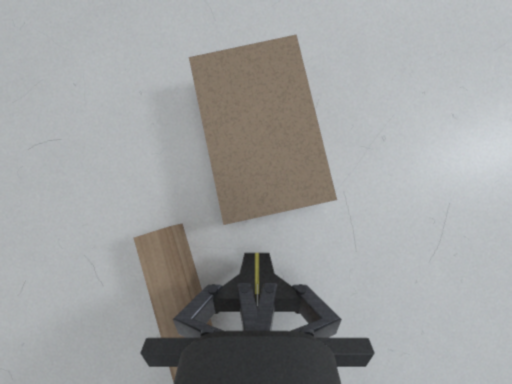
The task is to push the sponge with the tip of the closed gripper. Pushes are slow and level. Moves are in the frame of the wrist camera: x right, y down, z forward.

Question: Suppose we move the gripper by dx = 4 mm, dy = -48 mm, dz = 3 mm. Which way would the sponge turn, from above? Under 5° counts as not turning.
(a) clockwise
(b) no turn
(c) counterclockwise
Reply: b

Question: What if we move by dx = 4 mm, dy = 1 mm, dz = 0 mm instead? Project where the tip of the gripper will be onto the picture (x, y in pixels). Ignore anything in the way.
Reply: (263, 260)

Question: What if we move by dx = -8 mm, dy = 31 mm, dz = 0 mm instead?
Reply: (242, 312)

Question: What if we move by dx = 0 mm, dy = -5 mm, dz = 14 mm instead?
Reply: (256, 244)

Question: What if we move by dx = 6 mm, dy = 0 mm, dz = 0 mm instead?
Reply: (267, 258)

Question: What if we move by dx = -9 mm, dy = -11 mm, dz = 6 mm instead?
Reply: (243, 238)

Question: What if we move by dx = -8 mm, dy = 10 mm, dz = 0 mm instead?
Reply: (243, 275)
